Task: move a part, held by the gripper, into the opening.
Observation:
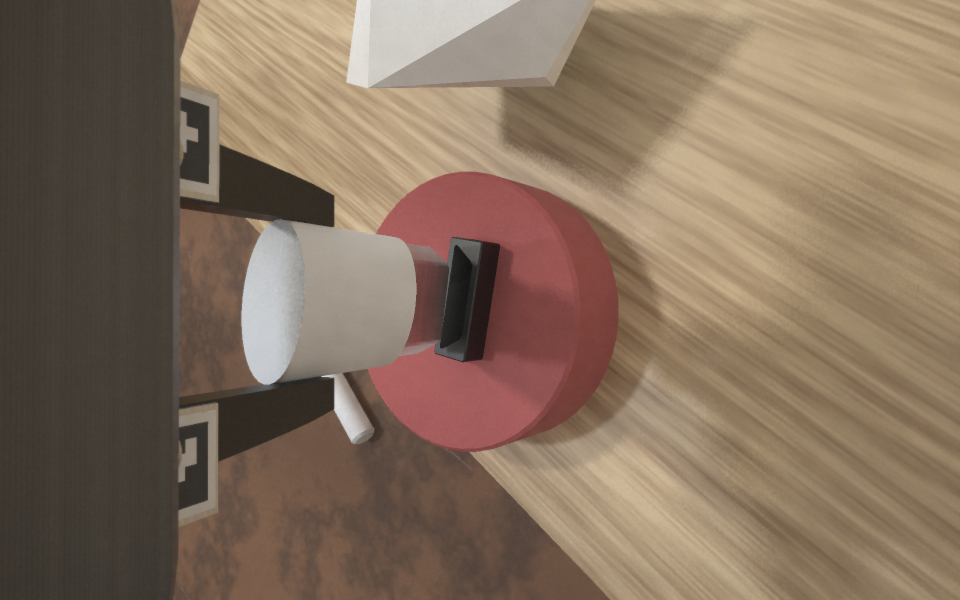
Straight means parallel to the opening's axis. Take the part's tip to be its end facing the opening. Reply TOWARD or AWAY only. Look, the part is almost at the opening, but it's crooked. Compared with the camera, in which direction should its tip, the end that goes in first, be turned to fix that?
TOWARD
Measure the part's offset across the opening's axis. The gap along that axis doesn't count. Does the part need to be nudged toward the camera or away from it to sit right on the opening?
Toward it
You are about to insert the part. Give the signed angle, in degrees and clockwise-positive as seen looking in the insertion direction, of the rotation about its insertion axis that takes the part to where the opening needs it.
+3°
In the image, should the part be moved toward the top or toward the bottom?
Top
